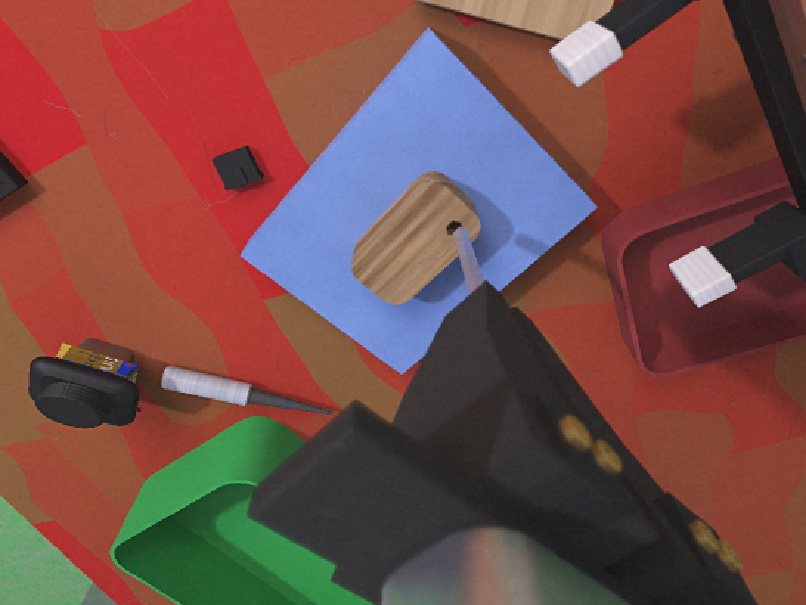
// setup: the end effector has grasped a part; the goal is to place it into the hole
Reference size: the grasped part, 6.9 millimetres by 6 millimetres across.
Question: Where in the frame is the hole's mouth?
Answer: [454, 229]
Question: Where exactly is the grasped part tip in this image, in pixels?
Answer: [460, 233]
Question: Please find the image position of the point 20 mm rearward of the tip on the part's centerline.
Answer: [467, 256]
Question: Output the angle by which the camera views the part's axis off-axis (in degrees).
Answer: 28
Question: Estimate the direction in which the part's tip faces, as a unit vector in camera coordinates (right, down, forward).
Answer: [-0.03, -0.57, 0.82]
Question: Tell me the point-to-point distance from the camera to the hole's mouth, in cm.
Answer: 24.7 cm
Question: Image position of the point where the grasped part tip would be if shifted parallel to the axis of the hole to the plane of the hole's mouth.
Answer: [458, 221]
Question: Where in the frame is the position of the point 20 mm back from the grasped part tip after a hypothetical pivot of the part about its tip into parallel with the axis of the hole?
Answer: [465, 254]
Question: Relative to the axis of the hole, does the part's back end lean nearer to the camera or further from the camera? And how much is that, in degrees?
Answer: 3° further
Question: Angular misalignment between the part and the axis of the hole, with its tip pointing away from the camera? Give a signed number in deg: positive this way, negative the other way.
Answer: -3
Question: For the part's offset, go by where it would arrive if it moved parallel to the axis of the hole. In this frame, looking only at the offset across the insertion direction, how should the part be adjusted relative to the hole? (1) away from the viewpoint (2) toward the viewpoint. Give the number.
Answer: 1
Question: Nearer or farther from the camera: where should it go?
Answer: farther
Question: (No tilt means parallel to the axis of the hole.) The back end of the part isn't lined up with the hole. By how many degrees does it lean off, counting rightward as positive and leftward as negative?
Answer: +2°
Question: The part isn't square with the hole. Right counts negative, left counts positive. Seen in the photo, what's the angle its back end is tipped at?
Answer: -2°
